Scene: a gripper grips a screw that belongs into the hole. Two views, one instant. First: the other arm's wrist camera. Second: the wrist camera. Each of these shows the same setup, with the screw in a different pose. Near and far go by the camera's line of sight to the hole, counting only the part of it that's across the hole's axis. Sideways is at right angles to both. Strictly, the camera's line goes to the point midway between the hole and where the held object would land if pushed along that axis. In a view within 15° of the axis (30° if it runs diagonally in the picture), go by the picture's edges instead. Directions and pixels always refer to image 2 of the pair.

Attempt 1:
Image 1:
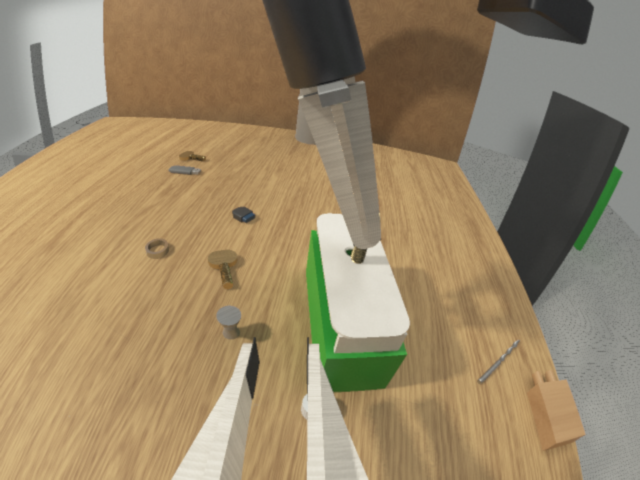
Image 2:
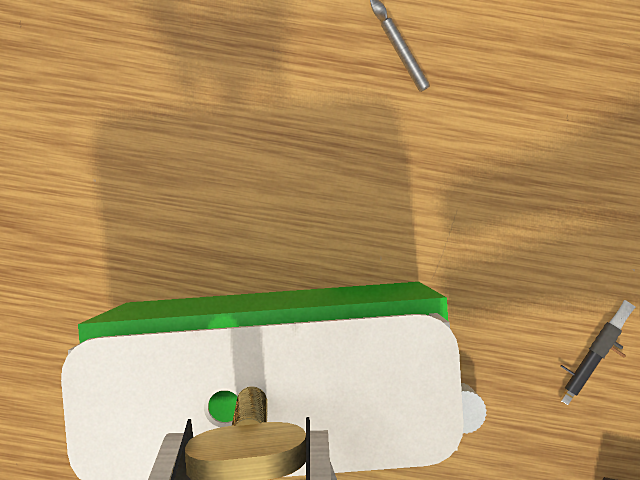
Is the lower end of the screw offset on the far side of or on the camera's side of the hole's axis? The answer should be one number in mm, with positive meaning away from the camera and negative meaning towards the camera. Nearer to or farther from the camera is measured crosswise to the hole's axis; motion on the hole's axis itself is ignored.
-5.4

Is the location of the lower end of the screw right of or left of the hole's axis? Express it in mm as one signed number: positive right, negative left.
7.5

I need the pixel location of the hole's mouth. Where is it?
(224, 407)

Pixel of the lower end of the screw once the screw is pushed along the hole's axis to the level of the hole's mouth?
(252, 400)

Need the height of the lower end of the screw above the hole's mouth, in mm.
0.5 mm

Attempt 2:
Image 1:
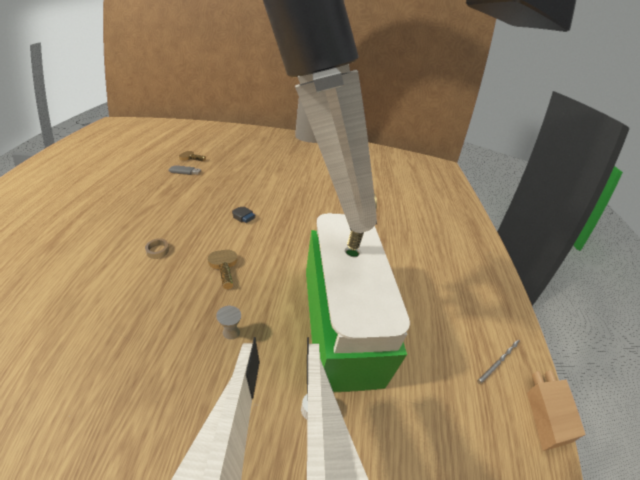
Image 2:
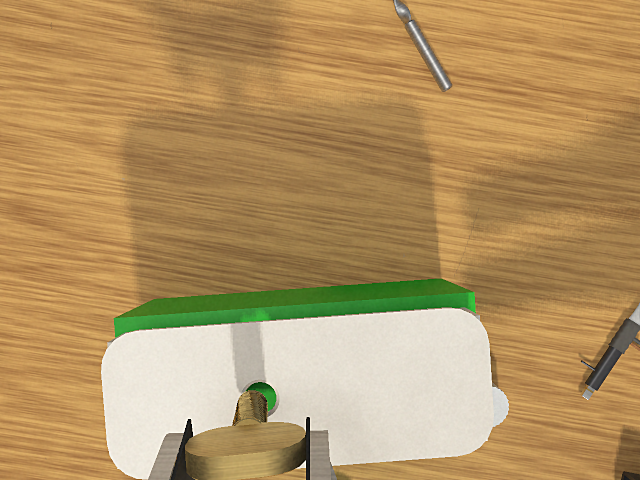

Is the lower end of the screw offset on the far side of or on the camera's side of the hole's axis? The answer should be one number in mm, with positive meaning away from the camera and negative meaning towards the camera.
1.0

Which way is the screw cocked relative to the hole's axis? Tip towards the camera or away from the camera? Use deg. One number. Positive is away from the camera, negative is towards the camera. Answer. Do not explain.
3

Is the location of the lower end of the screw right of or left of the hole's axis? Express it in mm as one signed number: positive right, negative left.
-1.7

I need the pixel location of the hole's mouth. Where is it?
(259, 399)

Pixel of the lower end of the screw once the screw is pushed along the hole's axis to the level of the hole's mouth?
(253, 400)

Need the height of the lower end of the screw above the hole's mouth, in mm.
4.4 mm

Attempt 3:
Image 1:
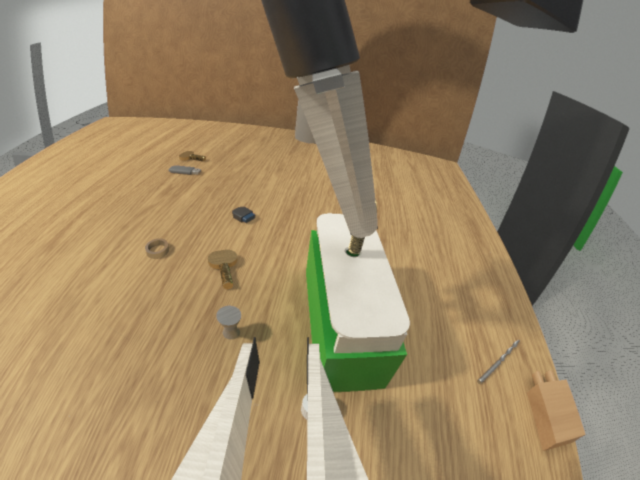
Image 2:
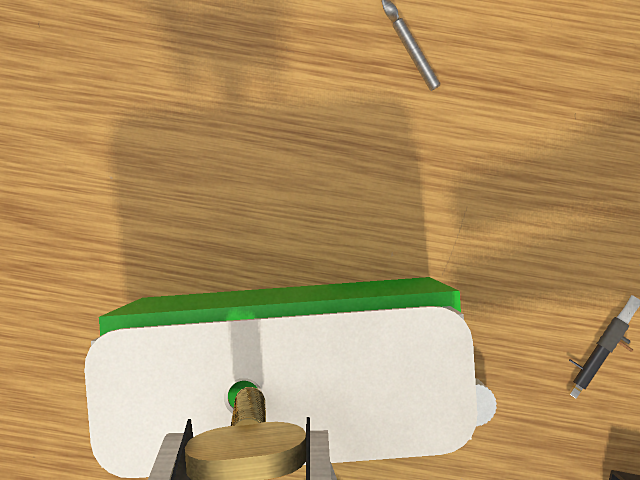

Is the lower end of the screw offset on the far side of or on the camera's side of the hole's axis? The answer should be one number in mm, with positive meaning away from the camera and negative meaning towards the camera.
-1.1

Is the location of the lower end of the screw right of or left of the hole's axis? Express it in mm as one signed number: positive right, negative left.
2.4

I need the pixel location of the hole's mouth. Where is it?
(243, 397)

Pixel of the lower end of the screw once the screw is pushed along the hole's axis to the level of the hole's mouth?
(251, 397)

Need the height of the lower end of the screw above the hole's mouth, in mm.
4.6 mm

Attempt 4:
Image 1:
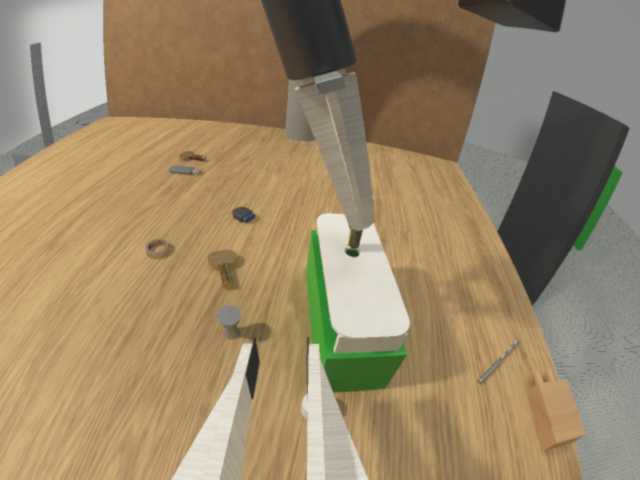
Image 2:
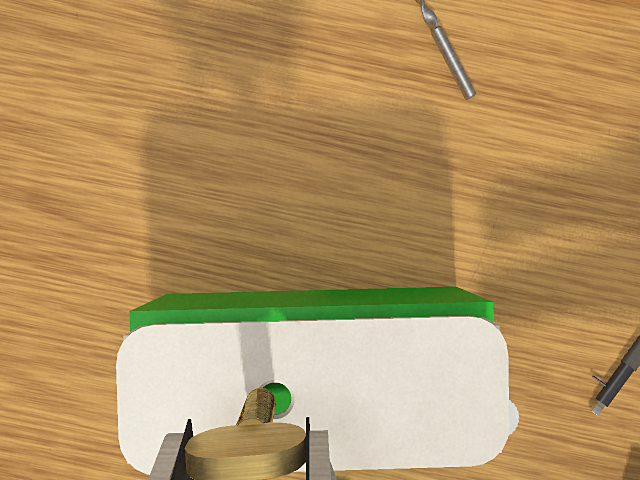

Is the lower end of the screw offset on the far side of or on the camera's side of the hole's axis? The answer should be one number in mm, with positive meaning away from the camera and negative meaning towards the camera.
1.1

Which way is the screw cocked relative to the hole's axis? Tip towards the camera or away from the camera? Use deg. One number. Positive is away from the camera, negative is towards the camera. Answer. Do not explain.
0

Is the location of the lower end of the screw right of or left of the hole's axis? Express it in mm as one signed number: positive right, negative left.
-4.1

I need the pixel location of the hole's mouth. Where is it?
(274, 399)

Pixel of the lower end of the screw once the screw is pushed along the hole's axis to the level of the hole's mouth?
(261, 400)

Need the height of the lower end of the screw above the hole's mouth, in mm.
2.8 mm

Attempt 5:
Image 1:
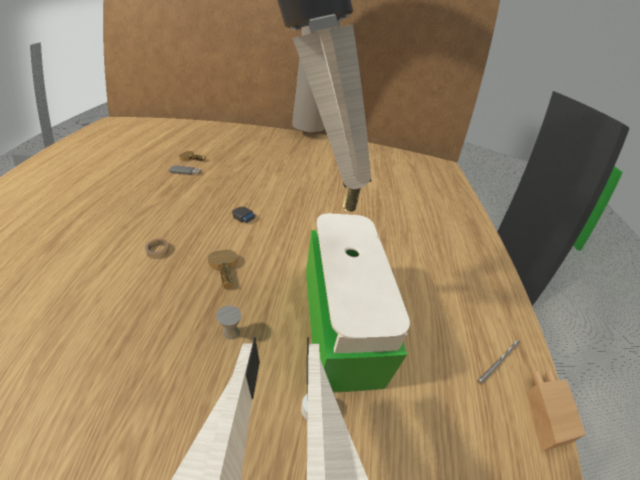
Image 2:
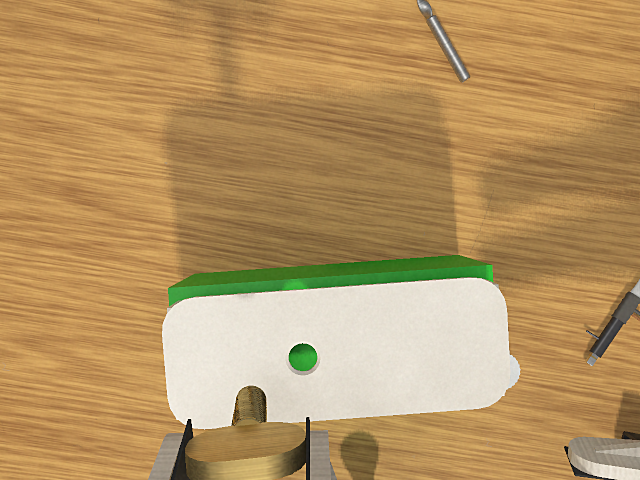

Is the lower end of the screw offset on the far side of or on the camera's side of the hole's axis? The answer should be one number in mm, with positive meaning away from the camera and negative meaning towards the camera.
9.0

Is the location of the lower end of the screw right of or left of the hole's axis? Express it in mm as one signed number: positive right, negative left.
-14.6

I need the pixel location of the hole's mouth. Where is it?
(302, 358)

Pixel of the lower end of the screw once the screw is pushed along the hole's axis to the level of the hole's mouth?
(259, 374)

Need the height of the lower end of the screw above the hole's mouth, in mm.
27.4 mm
